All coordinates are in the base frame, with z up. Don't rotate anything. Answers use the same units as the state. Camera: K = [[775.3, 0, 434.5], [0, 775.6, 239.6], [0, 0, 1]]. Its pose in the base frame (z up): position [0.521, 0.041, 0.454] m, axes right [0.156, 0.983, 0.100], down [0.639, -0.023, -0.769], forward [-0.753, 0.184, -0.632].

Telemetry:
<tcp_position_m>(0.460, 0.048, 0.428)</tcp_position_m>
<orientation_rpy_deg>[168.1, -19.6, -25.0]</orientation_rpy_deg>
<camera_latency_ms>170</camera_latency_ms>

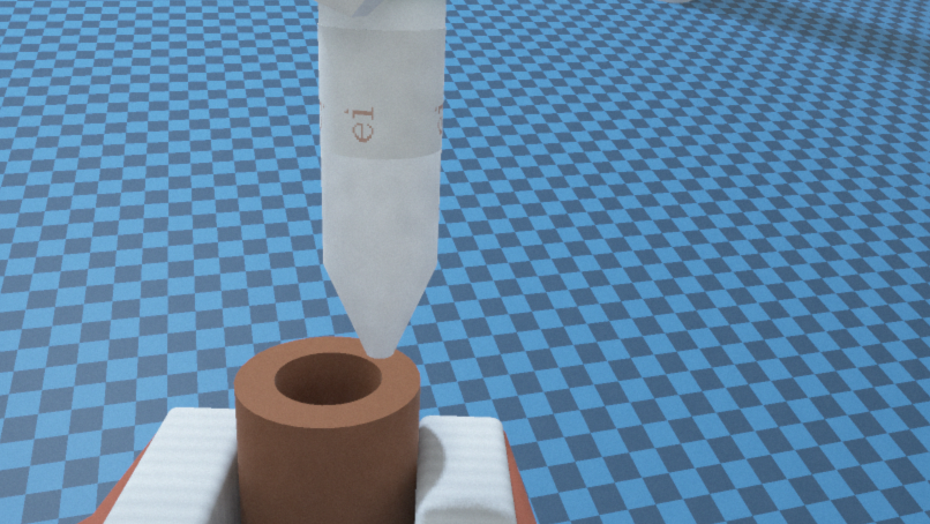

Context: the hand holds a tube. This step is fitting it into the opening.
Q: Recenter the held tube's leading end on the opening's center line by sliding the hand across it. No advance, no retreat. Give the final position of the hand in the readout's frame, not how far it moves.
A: (0.452, 0.044, 0.425)
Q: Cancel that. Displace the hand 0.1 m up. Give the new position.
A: (0.460, 0.048, 0.528)
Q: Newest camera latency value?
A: 170 ms
